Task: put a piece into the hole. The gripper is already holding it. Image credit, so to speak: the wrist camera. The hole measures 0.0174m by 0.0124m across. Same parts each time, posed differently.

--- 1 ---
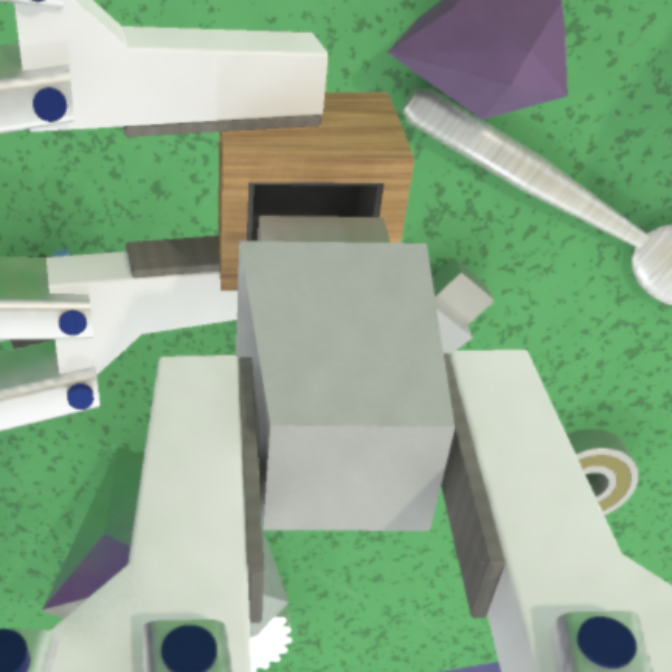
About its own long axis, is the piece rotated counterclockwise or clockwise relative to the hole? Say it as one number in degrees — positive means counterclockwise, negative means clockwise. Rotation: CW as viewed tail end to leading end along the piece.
0
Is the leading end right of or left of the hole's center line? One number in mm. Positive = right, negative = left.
0
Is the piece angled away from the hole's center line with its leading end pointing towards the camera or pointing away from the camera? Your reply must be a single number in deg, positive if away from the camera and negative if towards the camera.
0
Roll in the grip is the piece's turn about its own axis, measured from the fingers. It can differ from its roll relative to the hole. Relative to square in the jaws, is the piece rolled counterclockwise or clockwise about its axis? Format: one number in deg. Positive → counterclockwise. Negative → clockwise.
-2
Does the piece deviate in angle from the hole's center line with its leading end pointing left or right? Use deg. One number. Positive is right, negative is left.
1
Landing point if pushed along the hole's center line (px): [312, 227]
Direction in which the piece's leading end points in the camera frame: [-0.01, -0.67, 0.75]

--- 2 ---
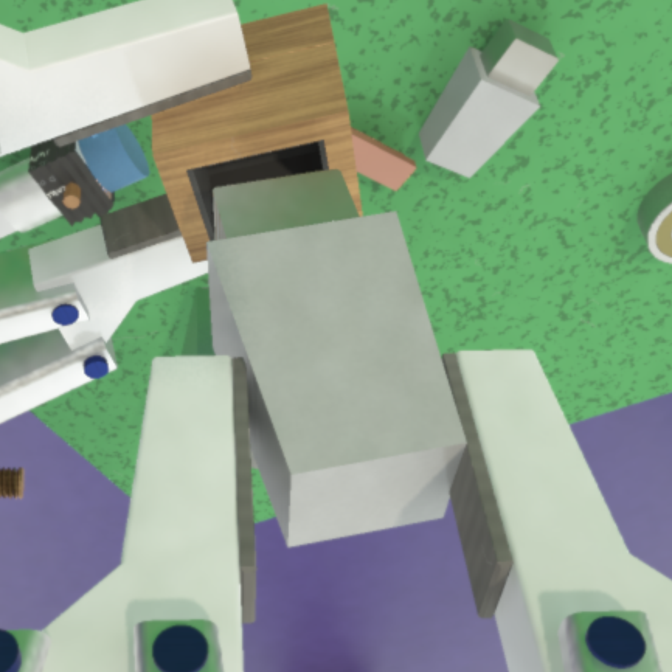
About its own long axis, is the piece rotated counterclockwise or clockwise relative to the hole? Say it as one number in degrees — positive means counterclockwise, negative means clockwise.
-11
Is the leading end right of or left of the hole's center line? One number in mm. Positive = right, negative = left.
1
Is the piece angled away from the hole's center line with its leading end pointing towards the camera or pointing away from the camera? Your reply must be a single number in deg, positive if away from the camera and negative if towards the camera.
1
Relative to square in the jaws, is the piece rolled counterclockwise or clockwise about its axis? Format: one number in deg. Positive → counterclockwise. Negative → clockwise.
1
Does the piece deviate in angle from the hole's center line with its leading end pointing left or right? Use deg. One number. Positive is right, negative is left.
-8
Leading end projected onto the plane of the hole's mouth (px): [270, 172]
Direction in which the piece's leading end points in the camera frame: [-0.19, -0.80, 0.56]

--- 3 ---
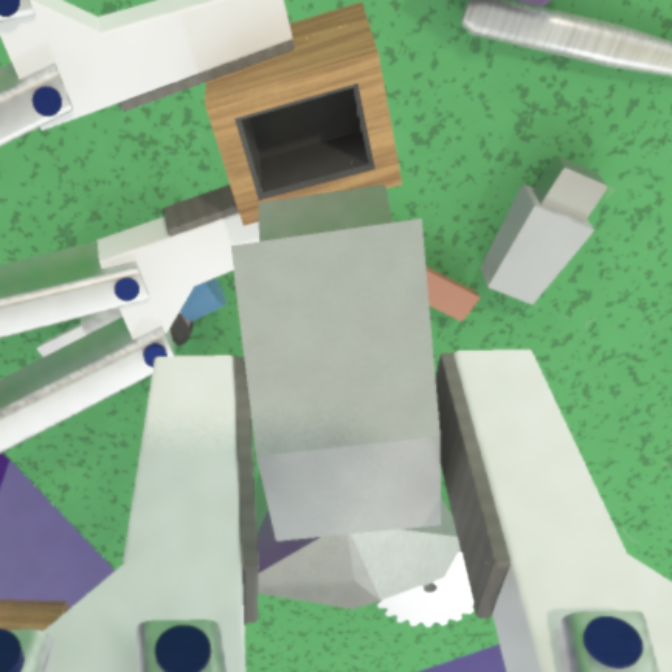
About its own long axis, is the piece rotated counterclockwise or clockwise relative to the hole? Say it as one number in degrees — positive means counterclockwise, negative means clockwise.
-7
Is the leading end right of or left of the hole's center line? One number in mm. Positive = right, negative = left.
1
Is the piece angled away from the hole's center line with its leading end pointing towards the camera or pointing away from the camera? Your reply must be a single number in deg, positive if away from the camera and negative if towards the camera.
-8
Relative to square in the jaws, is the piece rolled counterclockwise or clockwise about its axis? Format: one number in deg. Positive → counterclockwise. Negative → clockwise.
10
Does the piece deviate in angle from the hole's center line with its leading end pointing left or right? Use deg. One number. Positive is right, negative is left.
1
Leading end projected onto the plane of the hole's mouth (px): [314, 151]
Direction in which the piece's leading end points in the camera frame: [0.01, -0.76, 0.66]

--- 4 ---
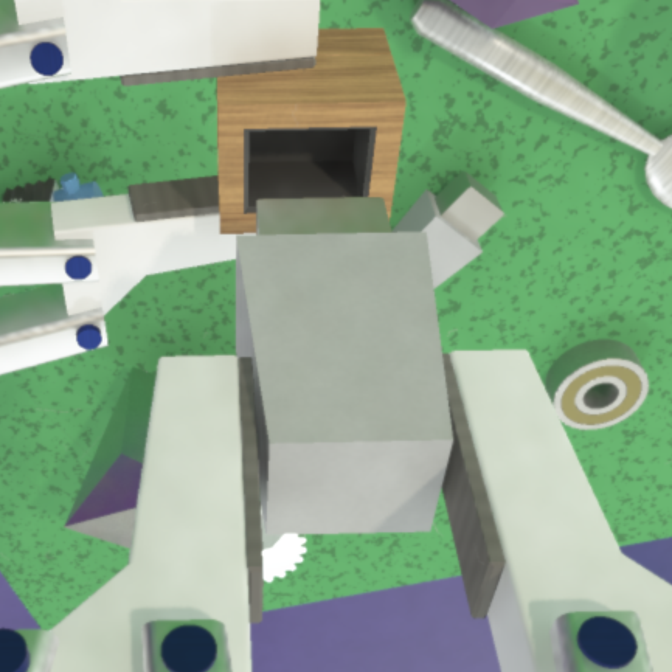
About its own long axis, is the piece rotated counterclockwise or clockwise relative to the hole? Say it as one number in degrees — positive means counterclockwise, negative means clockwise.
0
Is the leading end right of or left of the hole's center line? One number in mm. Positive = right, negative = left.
0
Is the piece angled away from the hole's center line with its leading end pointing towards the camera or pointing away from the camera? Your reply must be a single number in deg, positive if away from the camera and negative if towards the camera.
0
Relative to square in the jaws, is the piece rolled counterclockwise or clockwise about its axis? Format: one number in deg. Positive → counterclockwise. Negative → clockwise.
0
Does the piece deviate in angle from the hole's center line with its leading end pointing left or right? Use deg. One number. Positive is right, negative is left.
0
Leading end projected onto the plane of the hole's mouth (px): [307, 171]
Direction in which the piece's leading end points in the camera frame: [-0.02, -0.74, 0.68]
